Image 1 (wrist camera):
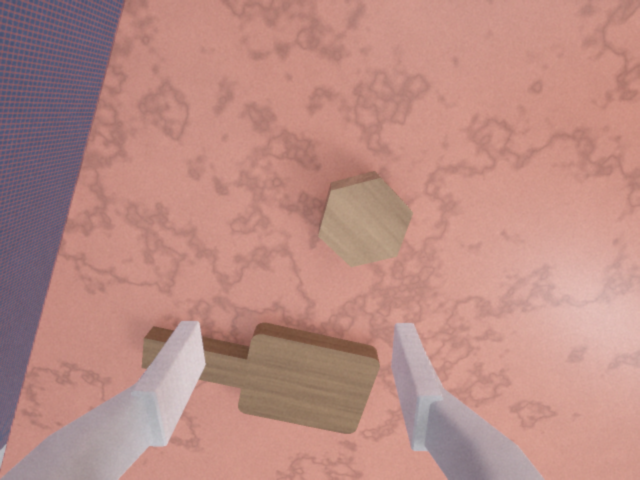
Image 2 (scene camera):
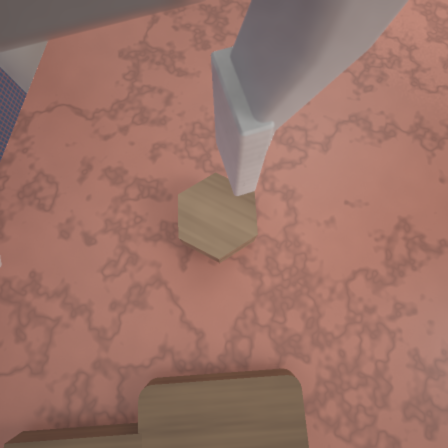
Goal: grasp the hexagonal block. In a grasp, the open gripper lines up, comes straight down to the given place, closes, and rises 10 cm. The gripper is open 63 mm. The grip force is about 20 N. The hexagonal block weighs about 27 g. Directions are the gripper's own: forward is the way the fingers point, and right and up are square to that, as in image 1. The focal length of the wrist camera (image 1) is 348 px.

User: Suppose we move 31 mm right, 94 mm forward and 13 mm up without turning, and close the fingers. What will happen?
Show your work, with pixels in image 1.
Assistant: Open fingertips: [309, 222] and [420, 222]
Their height above the table: 19 mm
Way in: clear.
The fingers overlap it by 4 mm from their tips.
Width at the pads: 52 mm
Once gripped, the pads press on it head-on.
Weight: about 27 g
Center of mass: [363, 218], 0 mm horizontally from the middle of where it's gripped
The pads can hold that.
Answer: It's held firmly, and lifts cleanly.
